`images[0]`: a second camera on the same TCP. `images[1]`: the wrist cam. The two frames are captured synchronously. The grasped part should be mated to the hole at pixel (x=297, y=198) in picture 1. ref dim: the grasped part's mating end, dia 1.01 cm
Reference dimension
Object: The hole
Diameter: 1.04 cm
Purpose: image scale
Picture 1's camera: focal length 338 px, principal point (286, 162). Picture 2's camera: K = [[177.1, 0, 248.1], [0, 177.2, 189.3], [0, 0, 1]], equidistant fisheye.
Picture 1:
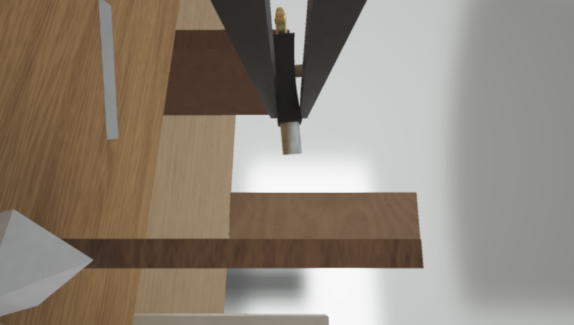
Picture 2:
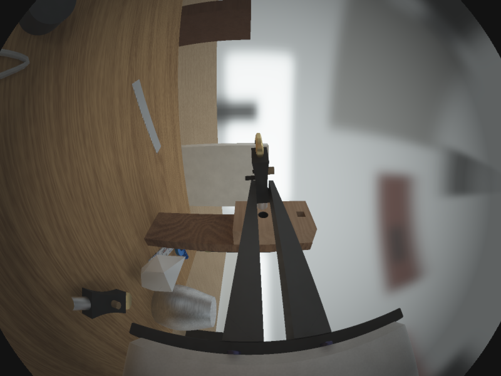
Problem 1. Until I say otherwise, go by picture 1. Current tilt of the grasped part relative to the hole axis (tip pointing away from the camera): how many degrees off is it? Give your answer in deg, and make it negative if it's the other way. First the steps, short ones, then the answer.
Tip at (292, 154)
50 mm back along its center line: (283, 59)
If it were straight, that would be at (292, 67)
The difference has a component of 9.6 px toward the camera
At about 0.92 px/mm, that's 9.6 / 0.92 = 10.4 mm
Its rear end leans asin(10.4 / 50) = 12° that way, so its tip points away from the camera
=> 12
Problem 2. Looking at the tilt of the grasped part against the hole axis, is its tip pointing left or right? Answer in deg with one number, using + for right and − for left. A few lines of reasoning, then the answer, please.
Tip at (292, 154)
50 mm back along its center line: (283, 59)
If it were straight, that would be at (292, 67)
The difference has a component of 7.7 px left
At about 1.84 px/mm, that's 7.7 / 1.84 = 4.2 mm
Its rear end leans asin(4.2 / 50) = 5° that way, so its tip points right
=> 5
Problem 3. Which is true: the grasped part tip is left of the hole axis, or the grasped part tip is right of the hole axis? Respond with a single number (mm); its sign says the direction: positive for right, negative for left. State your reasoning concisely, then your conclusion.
Tip at (292, 154), hole at (297, 198)
Gap along the axis ≈ 21.8 mm
Pushed straight in, it lands at (292, 195)
Its miss has a component of 4.7 px left
Scale that way ≈ 1.89 px/mm
Offset = 4.7 / 1.89 = 2.5 mm
=> -2.5
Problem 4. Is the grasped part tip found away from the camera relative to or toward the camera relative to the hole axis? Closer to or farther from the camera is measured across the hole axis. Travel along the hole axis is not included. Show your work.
Picture 1: tip at (292, 154), hole at (297, 198)
Picture 2: tip at (262, 206), hole at (263, 214)
Let g be the gap along the axis, d the offset away from picture 1's camera, and s the offset to the right in picture 1
s ≈ -2.5 mm
In picture 1 it looks 23.0 mm out along the axis: 0.99 g - 0.11 d = 23.0
In picture 2 it looks 8.6 mm out along the axis: 0.76 g + 0.64 d + 0.06 s = 8.6
Solving: g = 21.9 mm, d = -12.3 mm
=> toward
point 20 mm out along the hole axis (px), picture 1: (296, 162)
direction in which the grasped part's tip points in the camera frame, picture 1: [0.09, 1.00, -0.01]
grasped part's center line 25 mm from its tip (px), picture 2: (261, 187)
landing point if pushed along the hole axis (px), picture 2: (261, 222)
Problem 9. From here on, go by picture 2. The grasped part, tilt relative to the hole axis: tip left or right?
right
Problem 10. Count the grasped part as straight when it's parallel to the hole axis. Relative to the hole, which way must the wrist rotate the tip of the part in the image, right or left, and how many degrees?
Left, 4 degrees
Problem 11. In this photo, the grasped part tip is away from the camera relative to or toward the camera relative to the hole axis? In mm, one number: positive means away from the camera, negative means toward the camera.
-12.5
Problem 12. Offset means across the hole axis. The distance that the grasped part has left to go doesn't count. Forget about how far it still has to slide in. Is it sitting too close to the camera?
Yes
